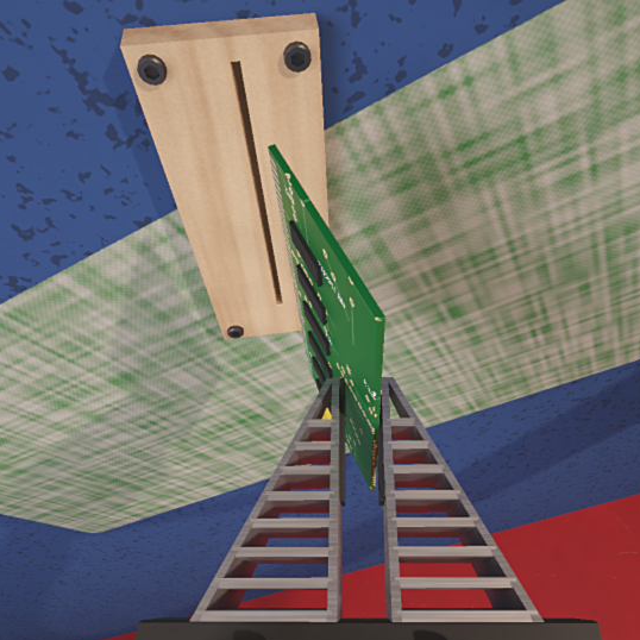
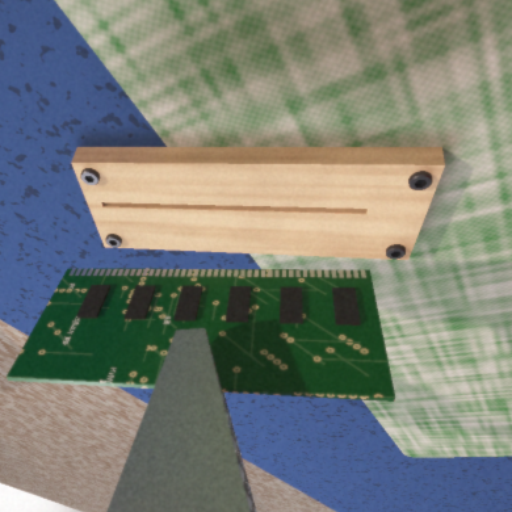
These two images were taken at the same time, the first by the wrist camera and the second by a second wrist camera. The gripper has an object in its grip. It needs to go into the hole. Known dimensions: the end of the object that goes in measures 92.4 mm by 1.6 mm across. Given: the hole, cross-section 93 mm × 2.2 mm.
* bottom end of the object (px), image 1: [296, 287]
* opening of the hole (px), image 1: [263, 212]
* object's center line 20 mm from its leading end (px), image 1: [326, 342]
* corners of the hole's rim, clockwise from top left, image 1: [232, 69], [241, 69], [282, 301], [276, 302]
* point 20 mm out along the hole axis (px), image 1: [266, 258]
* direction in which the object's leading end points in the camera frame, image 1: [-0.43, -0.76, 0.49]
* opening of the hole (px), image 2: [228, 208]
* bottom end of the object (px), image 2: [209, 270]
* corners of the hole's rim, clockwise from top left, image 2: [106, 203], [362, 209], [361, 213], [107, 207]
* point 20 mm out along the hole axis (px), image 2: [221, 252]
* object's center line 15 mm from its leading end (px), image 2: [203, 301]
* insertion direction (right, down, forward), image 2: [0.16, -0.83, 0.53]
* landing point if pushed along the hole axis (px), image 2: [222, 192]
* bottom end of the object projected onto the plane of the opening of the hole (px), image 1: [287, 205]

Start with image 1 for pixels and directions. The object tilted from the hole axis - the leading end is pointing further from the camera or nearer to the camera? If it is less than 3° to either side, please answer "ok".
ok

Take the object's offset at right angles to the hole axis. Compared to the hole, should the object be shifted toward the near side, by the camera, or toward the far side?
Toward the far side, 1.9 mm.

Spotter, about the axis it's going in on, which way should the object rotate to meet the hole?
Clockwise

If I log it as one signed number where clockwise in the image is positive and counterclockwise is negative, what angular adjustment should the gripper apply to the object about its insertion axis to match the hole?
2°

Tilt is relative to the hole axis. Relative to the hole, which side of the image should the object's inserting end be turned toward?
Right

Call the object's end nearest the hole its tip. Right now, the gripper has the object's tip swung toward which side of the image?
Left

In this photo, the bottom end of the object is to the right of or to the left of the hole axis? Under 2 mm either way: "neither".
right

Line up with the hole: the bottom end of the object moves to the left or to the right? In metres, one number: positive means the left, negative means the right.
0.0076
